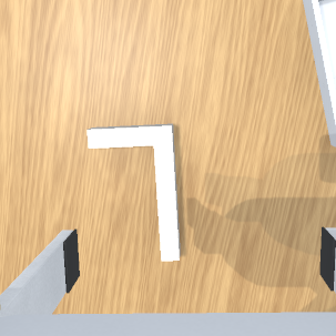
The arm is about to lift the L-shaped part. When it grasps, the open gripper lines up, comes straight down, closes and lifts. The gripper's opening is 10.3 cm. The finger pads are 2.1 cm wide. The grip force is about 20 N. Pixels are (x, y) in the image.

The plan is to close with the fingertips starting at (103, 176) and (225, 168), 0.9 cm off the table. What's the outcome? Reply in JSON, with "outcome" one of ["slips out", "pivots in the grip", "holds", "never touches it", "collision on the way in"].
{"outcome": "holds"}
